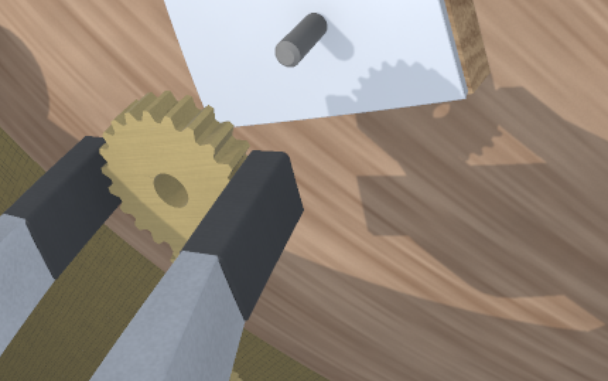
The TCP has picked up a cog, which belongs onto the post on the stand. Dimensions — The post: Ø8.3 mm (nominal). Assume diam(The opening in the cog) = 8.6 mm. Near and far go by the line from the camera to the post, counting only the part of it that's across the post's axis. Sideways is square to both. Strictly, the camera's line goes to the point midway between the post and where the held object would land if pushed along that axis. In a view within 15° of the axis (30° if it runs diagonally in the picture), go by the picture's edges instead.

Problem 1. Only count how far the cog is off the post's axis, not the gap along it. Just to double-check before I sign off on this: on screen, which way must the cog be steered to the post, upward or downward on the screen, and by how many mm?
Upward, 1.0 mm
